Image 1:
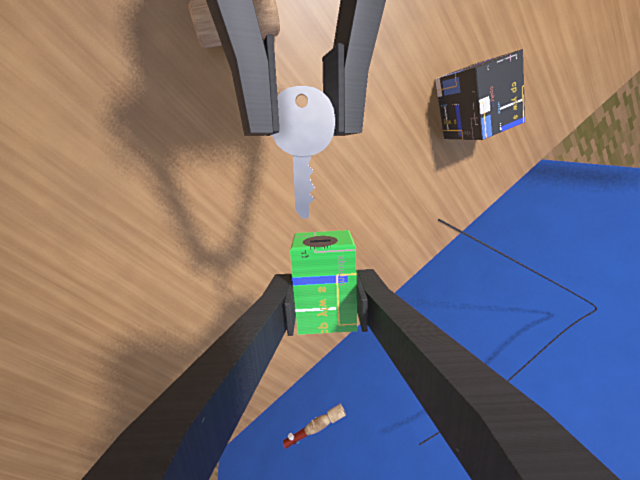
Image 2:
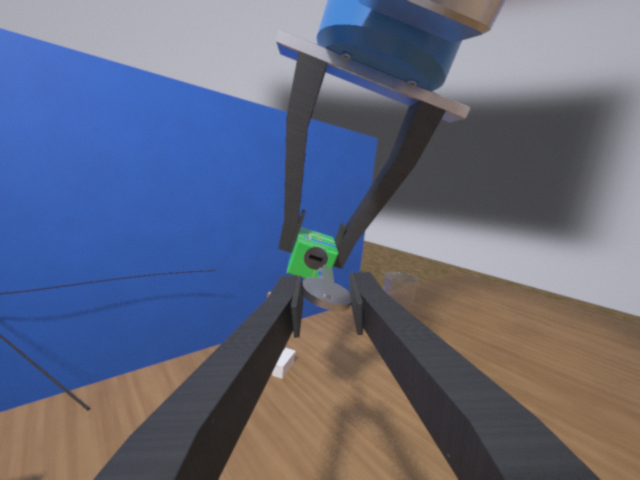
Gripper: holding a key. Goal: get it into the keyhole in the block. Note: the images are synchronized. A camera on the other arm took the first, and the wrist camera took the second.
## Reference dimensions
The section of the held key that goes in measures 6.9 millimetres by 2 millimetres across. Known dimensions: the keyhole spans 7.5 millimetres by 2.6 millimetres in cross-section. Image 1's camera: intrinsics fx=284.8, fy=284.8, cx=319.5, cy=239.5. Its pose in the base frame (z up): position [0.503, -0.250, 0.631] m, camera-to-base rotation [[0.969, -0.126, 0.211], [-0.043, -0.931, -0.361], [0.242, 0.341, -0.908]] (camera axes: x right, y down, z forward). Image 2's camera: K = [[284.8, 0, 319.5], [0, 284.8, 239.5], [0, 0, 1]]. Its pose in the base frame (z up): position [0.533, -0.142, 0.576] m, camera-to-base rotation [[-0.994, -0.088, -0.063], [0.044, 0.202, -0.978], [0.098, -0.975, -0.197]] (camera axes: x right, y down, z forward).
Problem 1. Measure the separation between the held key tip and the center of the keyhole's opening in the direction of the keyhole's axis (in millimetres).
8.9
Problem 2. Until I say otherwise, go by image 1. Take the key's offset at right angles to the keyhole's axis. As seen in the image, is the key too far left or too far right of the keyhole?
Too far left
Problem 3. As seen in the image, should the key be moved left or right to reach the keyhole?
Right
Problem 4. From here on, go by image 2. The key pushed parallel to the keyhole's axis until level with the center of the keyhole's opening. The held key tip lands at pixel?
[324, 261]
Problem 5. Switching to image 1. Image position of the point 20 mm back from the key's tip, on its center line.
[303, 159]
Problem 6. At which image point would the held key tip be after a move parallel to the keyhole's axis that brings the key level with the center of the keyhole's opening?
[307, 241]
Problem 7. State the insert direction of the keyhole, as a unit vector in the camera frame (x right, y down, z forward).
[0.06, 0.95, 0.31]
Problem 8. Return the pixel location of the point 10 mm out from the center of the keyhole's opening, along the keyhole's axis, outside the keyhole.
[318, 214]
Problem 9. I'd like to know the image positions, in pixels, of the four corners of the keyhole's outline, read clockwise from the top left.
[309, 240], [330, 239], [330, 241], [309, 242]
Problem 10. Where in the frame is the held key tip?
[305, 218]
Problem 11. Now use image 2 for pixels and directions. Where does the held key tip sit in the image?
[325, 266]
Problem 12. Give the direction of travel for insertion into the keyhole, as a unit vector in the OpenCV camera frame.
[-0.04, -0.26, 0.97]
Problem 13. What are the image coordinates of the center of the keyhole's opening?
[315, 258]
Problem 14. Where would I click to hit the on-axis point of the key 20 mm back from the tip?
[325, 282]
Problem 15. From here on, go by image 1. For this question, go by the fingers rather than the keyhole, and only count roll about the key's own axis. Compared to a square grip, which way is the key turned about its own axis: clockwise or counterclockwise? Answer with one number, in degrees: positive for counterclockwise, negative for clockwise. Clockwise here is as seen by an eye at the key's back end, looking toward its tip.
-21
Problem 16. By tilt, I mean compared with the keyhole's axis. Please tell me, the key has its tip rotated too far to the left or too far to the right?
Too far to the left.
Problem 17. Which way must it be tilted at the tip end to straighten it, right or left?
right
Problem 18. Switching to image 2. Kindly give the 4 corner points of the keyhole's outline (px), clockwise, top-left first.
[309, 254], [323, 258], [321, 262], [308, 258]
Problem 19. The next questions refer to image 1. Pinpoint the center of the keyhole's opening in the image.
[320, 241]
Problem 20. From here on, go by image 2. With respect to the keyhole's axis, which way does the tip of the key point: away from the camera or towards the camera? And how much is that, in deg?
1° away
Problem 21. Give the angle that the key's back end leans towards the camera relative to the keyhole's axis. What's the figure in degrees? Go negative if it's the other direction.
1
